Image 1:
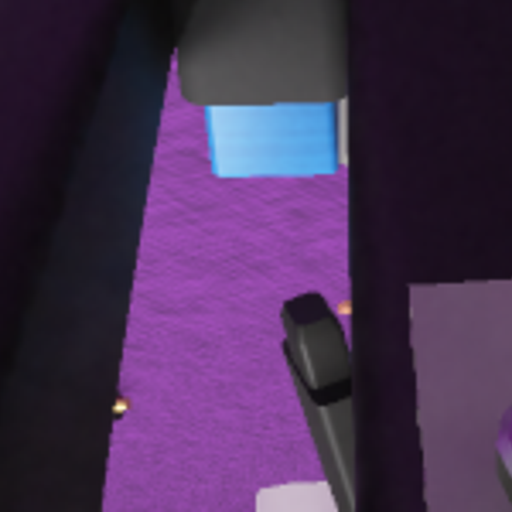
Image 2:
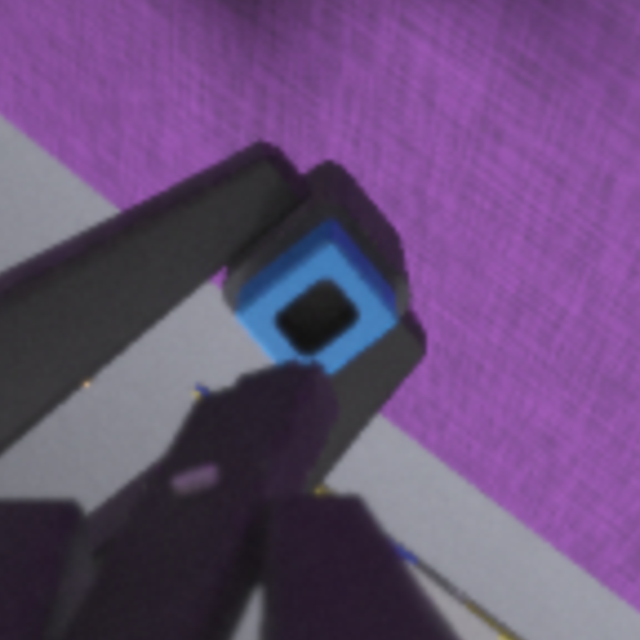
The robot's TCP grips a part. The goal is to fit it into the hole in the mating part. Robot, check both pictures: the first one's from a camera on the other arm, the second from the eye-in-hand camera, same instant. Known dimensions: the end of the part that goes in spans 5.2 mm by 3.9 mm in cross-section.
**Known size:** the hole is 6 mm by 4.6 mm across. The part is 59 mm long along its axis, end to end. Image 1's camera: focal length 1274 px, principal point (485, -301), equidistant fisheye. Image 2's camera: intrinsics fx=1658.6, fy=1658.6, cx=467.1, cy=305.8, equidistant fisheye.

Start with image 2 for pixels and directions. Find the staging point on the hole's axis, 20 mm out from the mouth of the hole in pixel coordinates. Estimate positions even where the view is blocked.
(317, 403)
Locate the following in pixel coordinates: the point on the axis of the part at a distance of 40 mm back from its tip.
(172, 589)
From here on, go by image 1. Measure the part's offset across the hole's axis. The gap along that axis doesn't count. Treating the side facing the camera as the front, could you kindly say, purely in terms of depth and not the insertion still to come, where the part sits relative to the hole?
In front of it
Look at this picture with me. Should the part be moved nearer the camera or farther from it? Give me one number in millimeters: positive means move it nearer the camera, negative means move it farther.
-3 mm
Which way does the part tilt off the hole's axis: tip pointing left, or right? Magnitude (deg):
left, 8 degrees
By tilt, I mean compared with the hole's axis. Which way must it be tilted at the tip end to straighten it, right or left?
right
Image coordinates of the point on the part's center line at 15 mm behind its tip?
(347, 444)
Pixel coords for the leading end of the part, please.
(307, 308)
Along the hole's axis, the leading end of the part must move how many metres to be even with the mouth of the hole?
0.014 m
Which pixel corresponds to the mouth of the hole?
(278, 140)
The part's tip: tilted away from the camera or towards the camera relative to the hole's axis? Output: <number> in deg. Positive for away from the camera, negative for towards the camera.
+3
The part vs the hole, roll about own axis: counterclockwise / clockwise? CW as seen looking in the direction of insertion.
clockwise
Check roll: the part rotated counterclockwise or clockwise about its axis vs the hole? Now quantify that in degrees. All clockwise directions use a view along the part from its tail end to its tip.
clockwise, 20 degrees
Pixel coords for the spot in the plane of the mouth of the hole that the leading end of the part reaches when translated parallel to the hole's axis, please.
(292, 161)
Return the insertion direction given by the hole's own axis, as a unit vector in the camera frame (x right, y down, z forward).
[-0.01, -0.98, -0.21]
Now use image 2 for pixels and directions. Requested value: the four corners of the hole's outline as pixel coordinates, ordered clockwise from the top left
(270, 319), (327, 274), (363, 316), (306, 361)
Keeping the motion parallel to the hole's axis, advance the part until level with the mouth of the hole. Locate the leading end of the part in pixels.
(280, 329)
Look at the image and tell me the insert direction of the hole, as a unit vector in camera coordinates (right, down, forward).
[-0.09, -0.29, 0.95]
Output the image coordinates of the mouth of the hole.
(316, 318)
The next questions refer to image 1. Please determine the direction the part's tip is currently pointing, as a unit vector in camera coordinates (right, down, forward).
[-0.15, -0.97, -0.19]
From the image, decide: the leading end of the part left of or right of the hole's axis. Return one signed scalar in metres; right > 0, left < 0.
+0.001
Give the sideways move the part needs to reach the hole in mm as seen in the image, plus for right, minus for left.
-1 mm
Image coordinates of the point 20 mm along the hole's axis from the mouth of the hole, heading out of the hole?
(300, 344)
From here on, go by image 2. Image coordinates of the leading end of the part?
(277, 386)
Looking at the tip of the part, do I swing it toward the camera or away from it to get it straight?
Toward
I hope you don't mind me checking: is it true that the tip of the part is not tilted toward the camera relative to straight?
Yes
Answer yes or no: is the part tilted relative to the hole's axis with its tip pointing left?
no
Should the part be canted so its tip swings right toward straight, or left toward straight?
Left
